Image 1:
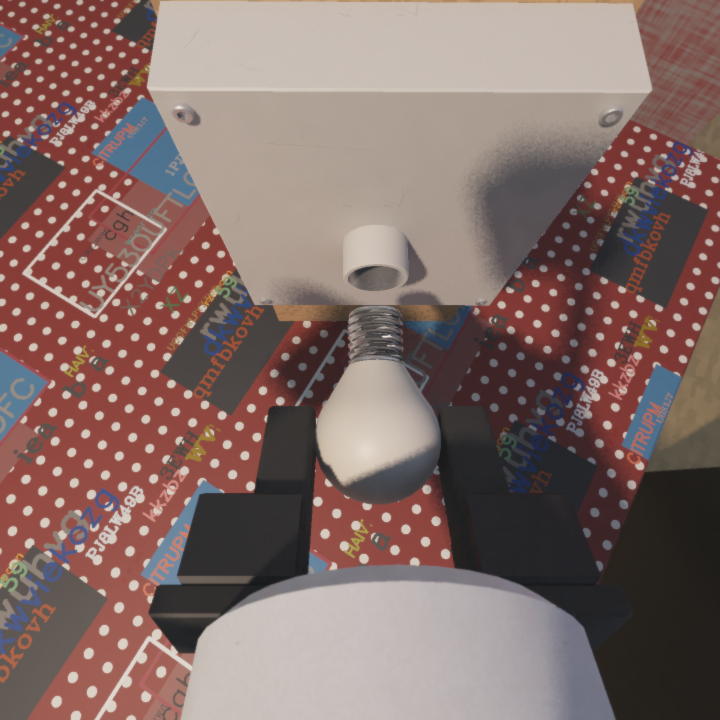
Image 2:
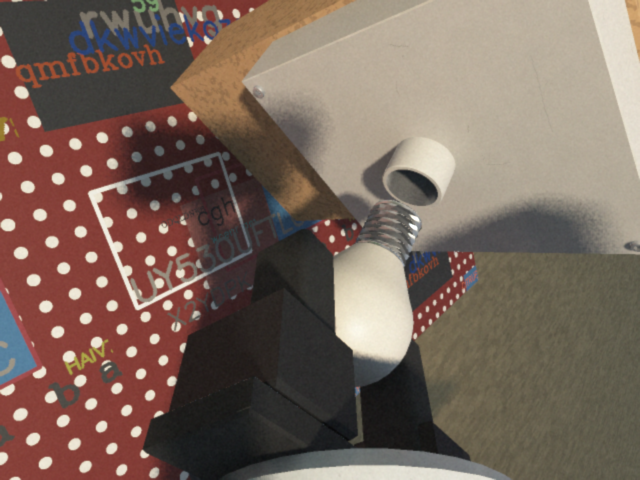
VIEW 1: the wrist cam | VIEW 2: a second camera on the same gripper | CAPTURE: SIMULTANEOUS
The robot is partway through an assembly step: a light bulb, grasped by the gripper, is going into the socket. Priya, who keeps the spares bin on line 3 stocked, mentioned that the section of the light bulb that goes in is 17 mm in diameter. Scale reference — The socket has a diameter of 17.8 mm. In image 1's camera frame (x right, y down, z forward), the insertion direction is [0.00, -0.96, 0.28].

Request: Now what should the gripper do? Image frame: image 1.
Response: It's lined up and straight, so guide it straight in.
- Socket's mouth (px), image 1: (375, 279)
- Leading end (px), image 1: (375, 314)
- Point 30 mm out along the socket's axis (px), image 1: (377, 370)
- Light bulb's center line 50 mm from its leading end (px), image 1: (377, 481)
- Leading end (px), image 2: (397, 215)
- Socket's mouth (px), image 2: (411, 188)
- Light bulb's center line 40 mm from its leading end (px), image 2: (345, 325)
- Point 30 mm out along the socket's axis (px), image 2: (376, 262)
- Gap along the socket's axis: 12.1 mm
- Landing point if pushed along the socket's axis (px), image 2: (410, 187)
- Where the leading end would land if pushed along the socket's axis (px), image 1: (374, 279)
